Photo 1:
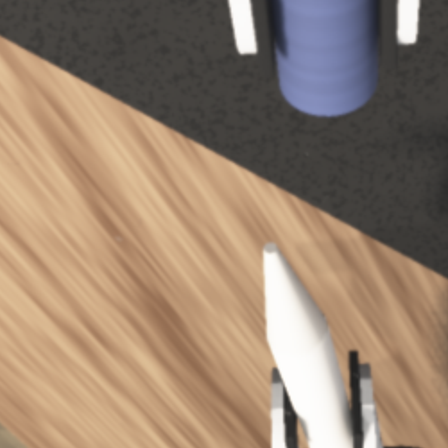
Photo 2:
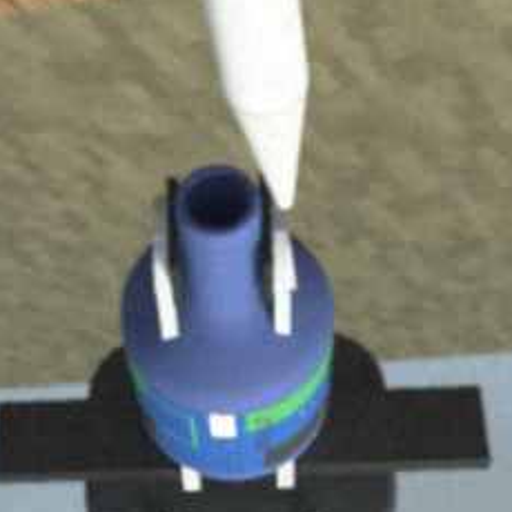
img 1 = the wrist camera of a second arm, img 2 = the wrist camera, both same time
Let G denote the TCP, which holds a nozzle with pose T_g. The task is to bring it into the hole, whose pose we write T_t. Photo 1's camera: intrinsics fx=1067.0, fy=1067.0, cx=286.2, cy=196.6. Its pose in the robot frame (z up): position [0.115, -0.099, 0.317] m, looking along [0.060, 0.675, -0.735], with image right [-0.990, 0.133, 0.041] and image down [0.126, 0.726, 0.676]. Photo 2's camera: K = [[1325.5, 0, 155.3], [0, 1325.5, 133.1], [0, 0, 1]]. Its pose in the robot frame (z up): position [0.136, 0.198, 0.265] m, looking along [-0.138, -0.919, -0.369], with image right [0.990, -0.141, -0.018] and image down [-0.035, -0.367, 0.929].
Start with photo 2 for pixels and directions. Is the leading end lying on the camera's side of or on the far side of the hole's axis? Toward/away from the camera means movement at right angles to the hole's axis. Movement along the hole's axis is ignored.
camera's side

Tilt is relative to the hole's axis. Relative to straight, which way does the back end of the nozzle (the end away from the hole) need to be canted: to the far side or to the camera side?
Camera side

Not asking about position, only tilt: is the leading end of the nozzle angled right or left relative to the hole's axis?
right

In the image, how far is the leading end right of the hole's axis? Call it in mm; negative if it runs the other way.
10.2

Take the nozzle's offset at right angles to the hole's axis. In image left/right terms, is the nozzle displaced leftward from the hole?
No
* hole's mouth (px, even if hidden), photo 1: [328, 80]
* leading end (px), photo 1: [270, 248]
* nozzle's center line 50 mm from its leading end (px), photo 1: [313, 378]
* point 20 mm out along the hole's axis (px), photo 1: [333, 166]
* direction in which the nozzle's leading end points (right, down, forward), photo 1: [-0.15, -0.54, -0.83]
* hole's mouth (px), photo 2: [217, 199]
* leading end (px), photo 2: [284, 202]
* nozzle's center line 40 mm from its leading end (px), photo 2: [255, 22]
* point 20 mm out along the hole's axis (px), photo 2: [211, 133]
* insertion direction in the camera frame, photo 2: [0.08, 0.54, 0.84]
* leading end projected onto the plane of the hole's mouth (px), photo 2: [284, 270]
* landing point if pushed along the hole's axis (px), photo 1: [257, 159]

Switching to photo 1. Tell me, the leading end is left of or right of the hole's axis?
left

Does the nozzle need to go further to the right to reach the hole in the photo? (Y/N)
Y
